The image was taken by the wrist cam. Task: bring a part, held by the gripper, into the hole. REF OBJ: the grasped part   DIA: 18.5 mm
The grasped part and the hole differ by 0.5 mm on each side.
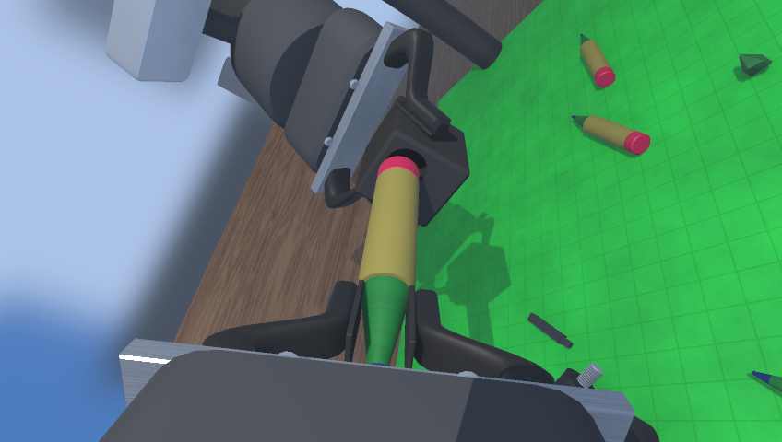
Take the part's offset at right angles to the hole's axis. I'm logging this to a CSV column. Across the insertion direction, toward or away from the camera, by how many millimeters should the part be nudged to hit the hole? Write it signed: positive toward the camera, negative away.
1.4
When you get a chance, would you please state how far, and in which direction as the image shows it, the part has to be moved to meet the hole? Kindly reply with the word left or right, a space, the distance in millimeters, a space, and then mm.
right 2.7 mm
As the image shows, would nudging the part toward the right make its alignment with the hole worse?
No
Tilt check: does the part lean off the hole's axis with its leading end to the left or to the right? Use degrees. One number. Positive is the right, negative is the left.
0
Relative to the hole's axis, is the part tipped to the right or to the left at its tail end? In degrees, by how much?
0 degrees
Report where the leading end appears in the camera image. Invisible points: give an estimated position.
(398, 173)
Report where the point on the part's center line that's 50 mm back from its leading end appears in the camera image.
(390, 248)
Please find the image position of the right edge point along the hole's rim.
(426, 170)
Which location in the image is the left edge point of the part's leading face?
(380, 171)
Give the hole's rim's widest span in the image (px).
43 px
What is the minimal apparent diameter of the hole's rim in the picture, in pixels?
37 px
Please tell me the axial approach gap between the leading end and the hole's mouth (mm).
2.6 mm
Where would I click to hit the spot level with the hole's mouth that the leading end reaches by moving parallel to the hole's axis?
(399, 170)
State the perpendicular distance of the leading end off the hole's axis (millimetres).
3.0 mm
